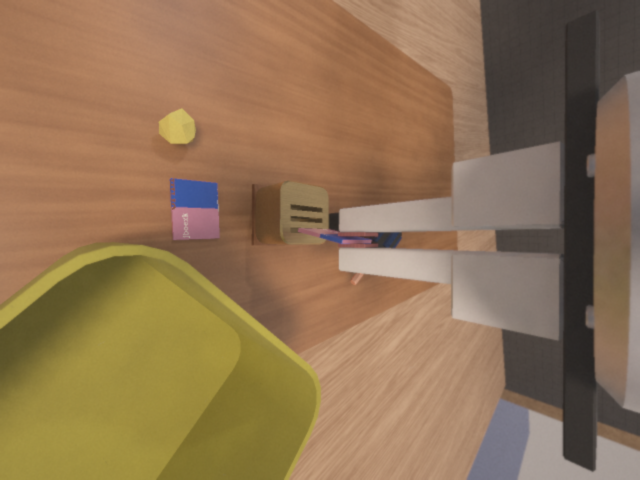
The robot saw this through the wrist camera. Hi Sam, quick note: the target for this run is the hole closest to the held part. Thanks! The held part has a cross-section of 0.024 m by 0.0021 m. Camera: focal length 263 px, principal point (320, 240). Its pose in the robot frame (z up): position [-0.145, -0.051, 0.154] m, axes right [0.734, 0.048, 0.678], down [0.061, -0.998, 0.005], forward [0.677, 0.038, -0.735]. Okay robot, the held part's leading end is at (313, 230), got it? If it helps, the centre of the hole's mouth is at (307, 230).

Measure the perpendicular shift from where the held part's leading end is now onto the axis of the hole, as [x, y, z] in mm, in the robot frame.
[1.4, 0.1, 0.0]
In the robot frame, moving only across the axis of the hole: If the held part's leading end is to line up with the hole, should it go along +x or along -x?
+x
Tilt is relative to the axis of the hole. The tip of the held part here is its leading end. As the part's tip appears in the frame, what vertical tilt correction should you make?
Tip tilted down
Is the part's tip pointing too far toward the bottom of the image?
No
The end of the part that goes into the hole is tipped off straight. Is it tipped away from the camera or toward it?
toward
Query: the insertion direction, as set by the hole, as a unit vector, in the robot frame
[0.00, 0.00, -1.00]
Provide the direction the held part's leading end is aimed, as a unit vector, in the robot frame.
[-0.06, 0.19, -0.98]
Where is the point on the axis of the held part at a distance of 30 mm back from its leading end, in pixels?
(354, 240)
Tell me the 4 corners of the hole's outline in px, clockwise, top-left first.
(290, 227), (322, 228), (322, 233), (290, 232)
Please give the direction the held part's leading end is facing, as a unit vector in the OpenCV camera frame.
[-0.70, -0.20, 0.69]
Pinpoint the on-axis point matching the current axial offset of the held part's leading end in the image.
(315, 230)
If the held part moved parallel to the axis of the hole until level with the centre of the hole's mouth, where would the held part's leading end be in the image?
(305, 230)
